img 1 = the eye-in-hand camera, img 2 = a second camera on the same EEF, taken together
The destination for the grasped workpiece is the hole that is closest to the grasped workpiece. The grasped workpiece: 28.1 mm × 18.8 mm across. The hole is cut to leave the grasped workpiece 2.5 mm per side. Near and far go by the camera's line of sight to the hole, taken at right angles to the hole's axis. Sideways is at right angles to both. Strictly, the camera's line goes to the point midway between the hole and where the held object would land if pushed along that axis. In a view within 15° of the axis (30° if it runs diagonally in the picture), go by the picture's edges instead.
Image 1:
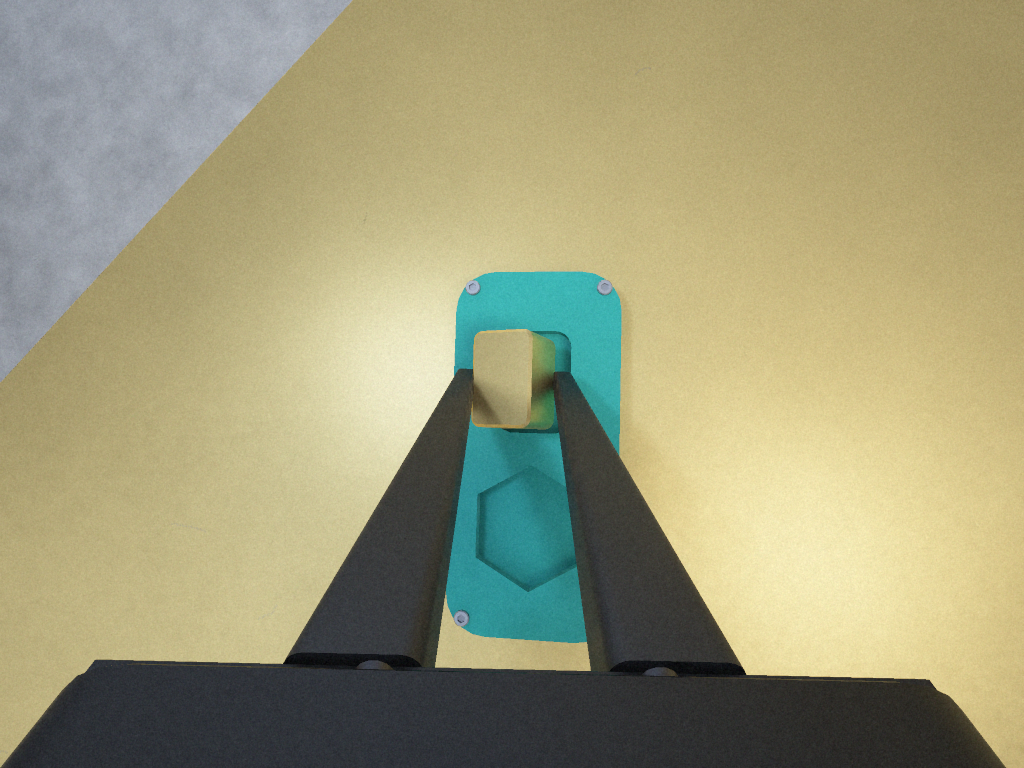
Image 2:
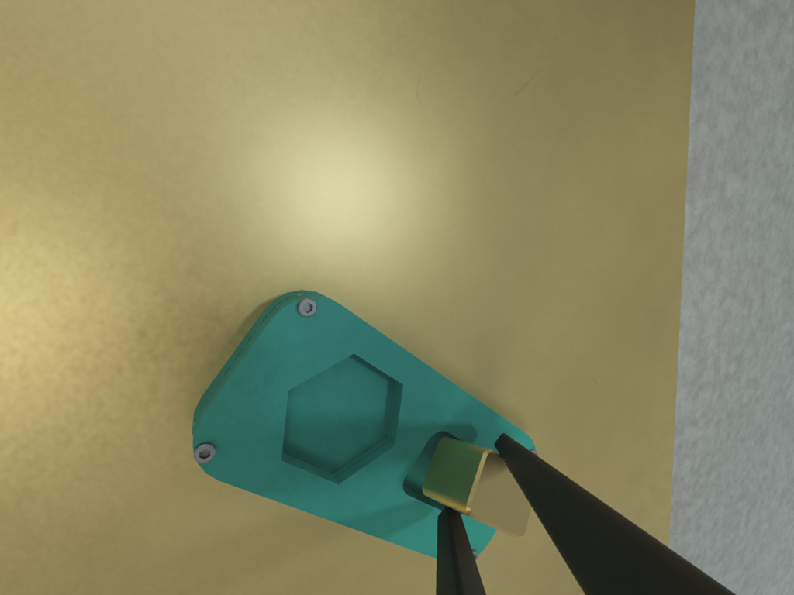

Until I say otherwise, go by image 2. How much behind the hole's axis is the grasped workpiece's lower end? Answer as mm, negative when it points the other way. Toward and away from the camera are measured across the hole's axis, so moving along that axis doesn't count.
-1.6
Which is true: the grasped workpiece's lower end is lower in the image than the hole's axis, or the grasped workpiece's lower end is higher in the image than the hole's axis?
Higher
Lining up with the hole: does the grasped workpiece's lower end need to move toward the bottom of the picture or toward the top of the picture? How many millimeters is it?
1.2 mm down
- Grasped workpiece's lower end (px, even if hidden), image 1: [527, 384]
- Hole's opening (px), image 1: [533, 381]
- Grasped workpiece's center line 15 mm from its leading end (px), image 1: [507, 379]
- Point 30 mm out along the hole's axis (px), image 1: [524, 371]
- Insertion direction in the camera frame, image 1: [0.12, 0.08, 0.99]
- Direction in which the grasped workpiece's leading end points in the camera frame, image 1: [0.41, 0.08, 0.91]
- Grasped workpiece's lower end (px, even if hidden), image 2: [457, 476]
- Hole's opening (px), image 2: [450, 475]
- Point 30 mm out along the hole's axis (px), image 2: [511, 535]
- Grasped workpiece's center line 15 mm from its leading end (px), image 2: [492, 490]
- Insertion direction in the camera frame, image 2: [-0.46, -0.18, 0.87]
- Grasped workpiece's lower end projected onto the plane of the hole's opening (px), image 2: [450, 469]
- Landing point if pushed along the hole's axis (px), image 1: [528, 385]
